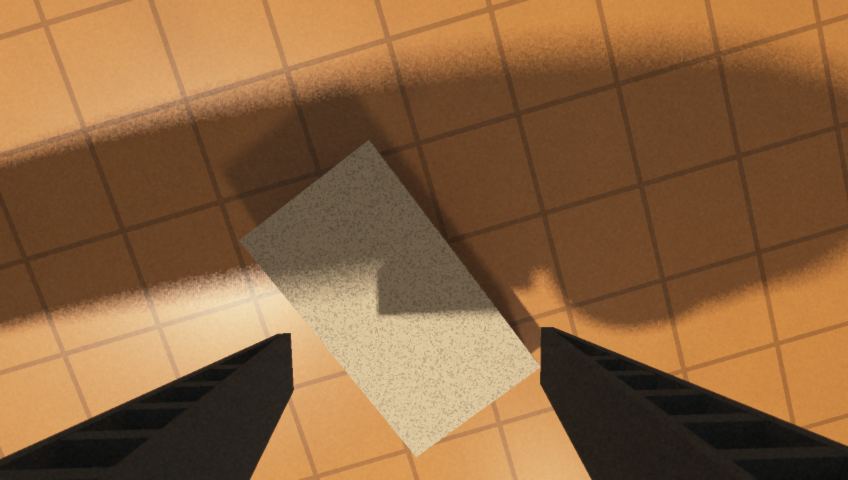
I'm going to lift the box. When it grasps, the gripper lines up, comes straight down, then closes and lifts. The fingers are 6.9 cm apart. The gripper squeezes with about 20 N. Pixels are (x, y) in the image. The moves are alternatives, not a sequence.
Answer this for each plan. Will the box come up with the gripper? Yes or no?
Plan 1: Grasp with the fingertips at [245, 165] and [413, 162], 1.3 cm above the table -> No
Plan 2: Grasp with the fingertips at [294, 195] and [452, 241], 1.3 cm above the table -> No
